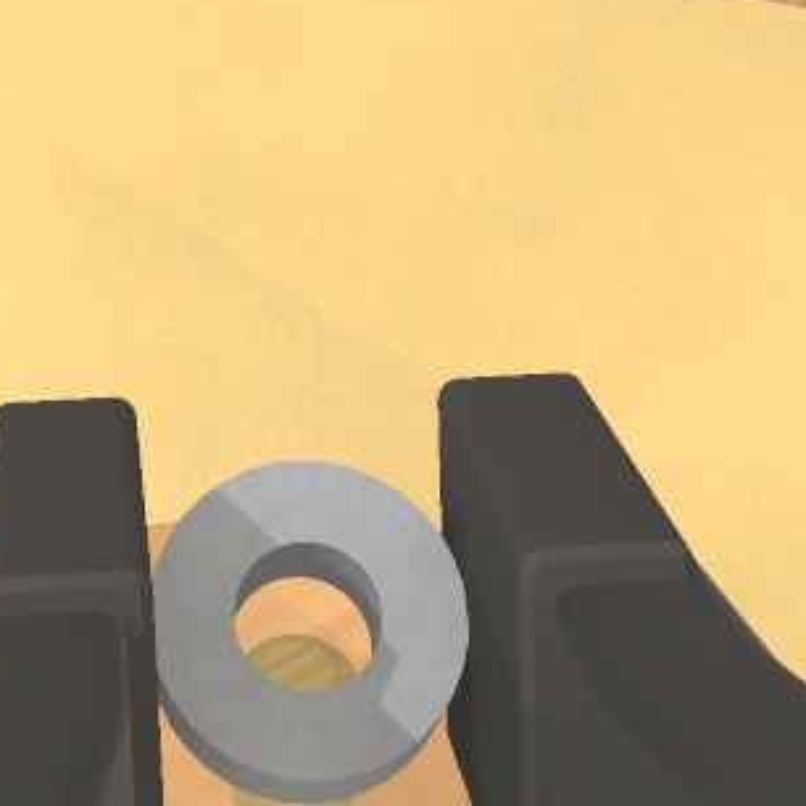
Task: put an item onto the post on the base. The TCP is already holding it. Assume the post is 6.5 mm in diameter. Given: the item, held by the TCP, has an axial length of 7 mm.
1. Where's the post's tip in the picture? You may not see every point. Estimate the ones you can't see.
(297, 675)
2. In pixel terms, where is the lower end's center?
(300, 647)
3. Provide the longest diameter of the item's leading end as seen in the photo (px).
311 px
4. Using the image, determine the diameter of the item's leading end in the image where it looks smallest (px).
298 px
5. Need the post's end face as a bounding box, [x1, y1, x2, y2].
[259, 642, 335, 709]
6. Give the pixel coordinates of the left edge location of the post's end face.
(258, 673)
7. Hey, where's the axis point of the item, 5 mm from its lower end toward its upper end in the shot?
(306, 623)
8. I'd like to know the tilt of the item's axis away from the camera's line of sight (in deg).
14 degrees
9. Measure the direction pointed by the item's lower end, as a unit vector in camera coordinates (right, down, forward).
[0.02, 0.47, 0.88]
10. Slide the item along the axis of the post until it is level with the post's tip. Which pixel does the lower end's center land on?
(299, 675)
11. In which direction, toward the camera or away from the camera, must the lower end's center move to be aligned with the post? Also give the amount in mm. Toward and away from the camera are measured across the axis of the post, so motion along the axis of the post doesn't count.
0.0 mm
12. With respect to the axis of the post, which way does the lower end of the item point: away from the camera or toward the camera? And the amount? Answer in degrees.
Away, 19 degrees
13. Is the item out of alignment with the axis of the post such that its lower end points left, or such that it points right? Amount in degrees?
Left, 3 degrees
